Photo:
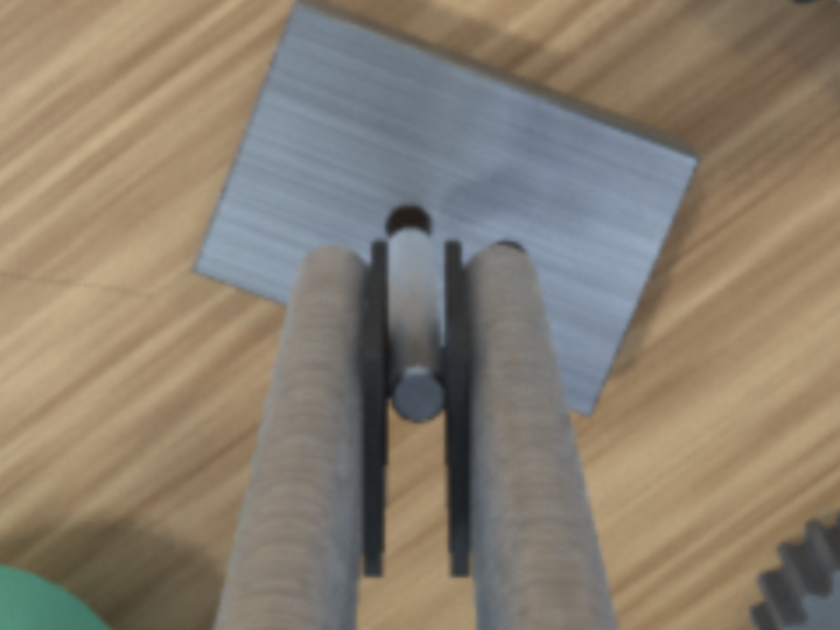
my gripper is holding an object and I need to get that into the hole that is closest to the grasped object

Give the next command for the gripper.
It's lined up and straight, so push it straight in.
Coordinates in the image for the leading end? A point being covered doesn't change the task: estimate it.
(409, 250)
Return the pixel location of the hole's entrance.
(409, 227)
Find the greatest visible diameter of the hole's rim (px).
47 px
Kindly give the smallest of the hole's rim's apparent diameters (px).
46 px
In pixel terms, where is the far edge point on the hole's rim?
(410, 250)
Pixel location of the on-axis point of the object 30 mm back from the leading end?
(416, 365)
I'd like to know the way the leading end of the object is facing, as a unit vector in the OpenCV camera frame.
[-0.02, -0.17, 0.99]
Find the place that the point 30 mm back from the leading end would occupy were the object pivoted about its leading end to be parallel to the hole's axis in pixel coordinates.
(416, 364)
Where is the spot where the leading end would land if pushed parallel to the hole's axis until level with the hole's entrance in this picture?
(408, 225)
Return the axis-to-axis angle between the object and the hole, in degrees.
0 deg
